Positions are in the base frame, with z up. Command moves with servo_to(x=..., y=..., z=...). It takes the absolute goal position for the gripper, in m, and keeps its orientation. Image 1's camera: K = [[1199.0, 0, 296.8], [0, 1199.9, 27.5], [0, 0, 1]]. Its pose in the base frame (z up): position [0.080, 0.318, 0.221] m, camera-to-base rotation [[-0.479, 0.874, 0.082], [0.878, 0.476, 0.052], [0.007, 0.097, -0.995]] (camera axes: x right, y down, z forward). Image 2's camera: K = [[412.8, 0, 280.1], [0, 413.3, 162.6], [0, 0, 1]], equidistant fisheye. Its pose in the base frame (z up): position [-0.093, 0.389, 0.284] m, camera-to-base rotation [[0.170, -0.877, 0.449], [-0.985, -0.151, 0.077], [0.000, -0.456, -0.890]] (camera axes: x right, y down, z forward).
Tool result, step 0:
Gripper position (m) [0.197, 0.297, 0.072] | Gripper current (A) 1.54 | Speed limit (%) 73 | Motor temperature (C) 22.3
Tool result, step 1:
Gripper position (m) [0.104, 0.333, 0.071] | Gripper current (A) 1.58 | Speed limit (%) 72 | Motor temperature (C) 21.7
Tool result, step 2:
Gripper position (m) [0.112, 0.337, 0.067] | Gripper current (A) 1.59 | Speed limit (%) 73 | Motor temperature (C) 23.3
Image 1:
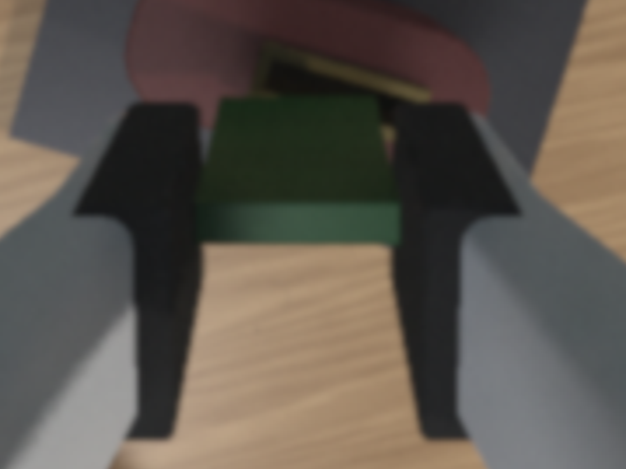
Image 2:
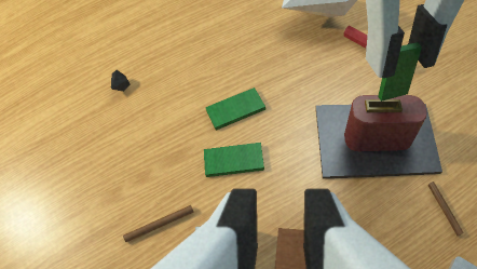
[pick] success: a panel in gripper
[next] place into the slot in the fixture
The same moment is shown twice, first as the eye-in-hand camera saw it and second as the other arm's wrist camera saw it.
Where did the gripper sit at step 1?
[0.104, 0.333, 0.071]
